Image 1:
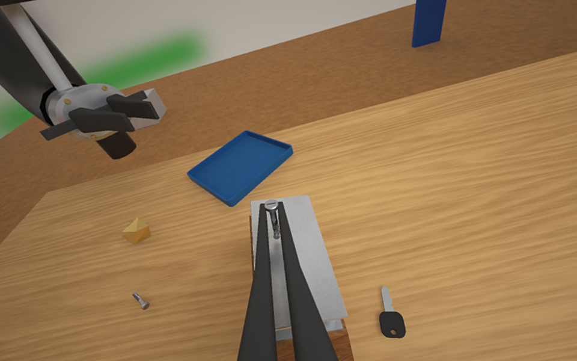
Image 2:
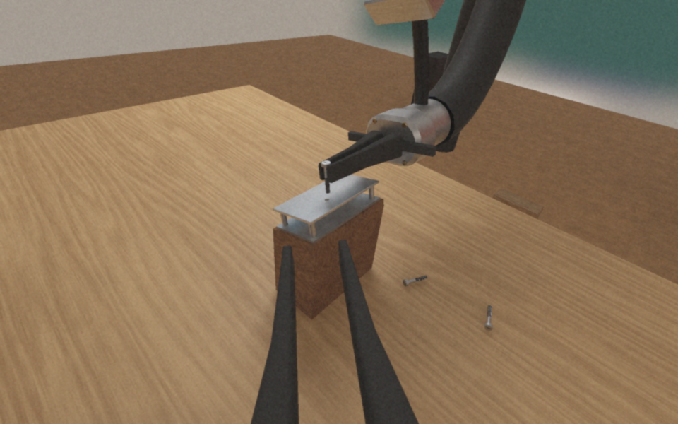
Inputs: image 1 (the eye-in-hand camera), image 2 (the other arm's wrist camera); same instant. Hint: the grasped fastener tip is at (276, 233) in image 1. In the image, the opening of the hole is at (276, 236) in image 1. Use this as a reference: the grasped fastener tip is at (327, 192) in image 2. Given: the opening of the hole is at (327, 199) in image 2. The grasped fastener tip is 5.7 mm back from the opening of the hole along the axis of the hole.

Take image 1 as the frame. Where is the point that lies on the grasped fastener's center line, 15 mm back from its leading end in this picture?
(273, 218)

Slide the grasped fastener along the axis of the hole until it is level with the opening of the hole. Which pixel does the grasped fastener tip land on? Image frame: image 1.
(277, 239)

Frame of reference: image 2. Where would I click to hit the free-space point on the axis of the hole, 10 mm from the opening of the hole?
(325, 188)

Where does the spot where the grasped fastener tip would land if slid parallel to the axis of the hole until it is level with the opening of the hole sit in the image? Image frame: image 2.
(328, 198)

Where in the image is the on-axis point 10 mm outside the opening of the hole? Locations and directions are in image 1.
(276, 226)

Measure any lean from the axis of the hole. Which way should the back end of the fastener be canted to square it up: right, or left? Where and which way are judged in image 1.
It should be canted right.

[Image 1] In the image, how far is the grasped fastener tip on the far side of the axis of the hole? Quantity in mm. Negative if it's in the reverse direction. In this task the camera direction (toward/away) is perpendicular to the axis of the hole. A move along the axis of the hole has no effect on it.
-2.0
